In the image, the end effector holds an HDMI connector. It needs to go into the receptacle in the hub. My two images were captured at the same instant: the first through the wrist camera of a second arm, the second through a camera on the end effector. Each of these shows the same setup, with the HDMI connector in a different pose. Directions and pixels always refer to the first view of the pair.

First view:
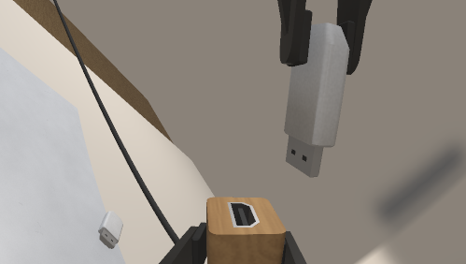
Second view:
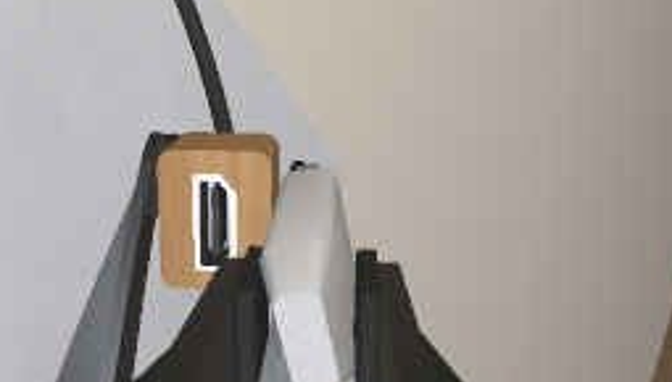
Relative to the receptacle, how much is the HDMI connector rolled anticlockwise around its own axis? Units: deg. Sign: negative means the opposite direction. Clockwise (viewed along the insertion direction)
+12.6
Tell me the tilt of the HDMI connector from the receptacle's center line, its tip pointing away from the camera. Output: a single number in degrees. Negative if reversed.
+3.8
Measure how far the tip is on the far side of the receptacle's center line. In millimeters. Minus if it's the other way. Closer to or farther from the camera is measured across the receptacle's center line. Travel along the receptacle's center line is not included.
+11
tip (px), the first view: [303, 168]
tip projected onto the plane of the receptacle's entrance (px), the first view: [298, 204]

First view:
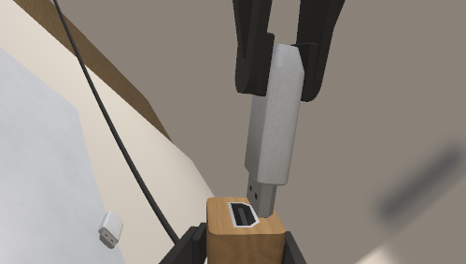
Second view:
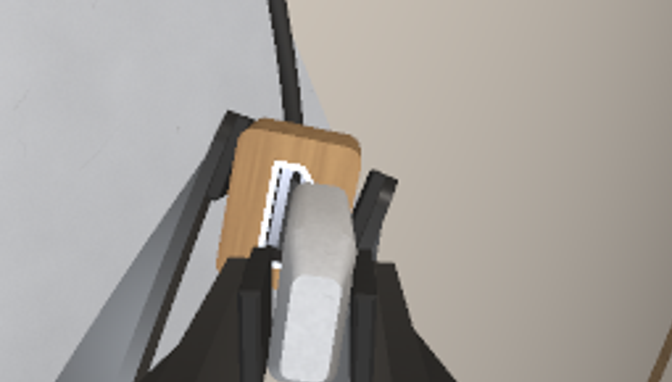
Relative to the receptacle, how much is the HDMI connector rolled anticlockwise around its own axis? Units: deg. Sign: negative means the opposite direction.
+2.7
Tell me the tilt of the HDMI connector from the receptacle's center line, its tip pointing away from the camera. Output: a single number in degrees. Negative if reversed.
-0.6
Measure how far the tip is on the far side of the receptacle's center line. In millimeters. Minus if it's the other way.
0
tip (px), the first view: [259, 207]
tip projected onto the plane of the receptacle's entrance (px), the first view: [258, 214]

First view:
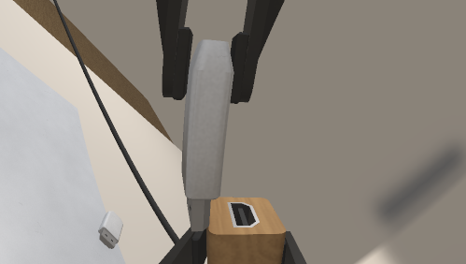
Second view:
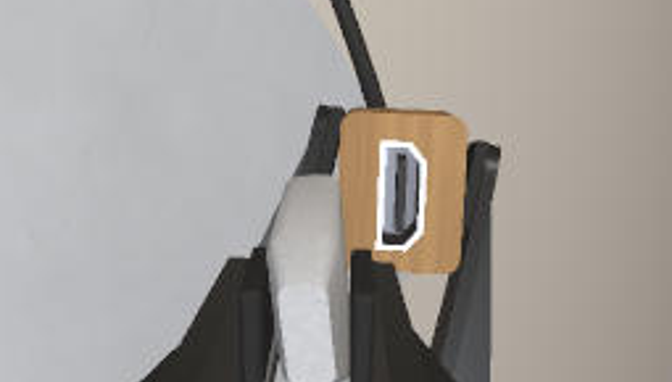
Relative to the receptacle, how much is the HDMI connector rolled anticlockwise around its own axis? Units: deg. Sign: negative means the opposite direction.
+6.7
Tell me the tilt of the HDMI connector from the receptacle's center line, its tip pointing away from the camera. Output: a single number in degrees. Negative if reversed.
+5.9
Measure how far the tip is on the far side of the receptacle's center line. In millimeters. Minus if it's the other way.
-5
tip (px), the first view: [197, 216]
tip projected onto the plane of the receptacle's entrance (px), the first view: [197, 219]

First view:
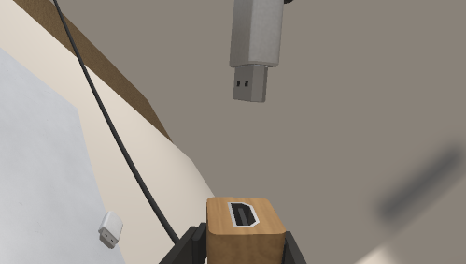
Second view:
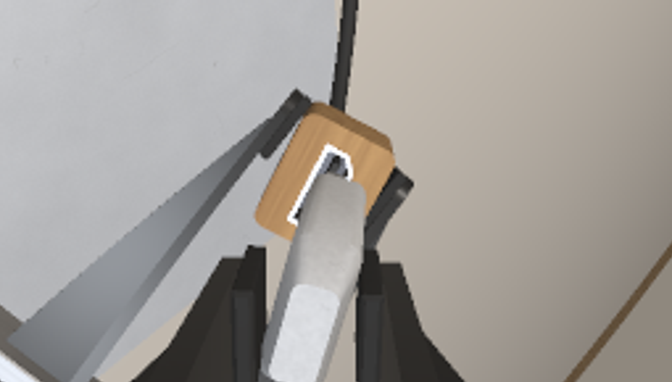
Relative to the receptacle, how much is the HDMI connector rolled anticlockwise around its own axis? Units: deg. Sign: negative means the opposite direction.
+11.3
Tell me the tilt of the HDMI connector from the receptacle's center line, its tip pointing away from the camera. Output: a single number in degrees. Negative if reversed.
+1.0
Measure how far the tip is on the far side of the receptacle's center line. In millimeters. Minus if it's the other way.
+4
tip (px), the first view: [249, 100]
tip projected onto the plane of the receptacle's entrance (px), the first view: [241, 207]

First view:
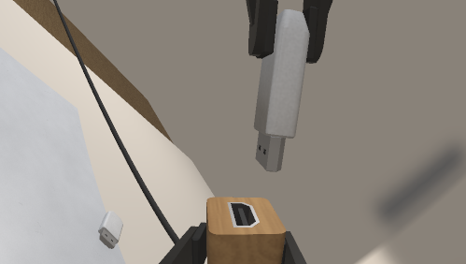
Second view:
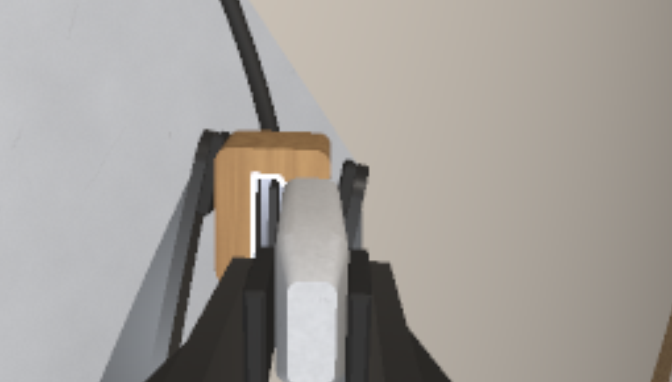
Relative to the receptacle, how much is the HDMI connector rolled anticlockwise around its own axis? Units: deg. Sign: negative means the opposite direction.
+0.5
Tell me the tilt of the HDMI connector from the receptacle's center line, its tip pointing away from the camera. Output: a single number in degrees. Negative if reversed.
-1.5
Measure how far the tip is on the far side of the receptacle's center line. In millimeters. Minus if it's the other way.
+5
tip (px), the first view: [268, 165]
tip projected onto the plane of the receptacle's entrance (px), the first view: [263, 208]
